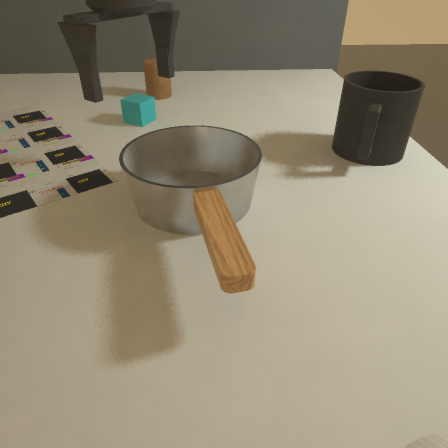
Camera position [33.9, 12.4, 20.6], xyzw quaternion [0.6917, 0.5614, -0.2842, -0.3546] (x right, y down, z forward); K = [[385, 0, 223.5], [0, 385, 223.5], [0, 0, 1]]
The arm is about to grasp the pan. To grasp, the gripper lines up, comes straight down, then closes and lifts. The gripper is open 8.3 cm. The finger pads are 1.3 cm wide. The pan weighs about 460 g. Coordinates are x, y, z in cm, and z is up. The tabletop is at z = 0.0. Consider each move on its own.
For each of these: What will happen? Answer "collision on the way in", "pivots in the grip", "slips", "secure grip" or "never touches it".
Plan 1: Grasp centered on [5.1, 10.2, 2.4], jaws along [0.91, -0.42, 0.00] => pivots in the grip
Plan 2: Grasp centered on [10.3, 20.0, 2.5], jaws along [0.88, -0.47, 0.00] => collision on the way in
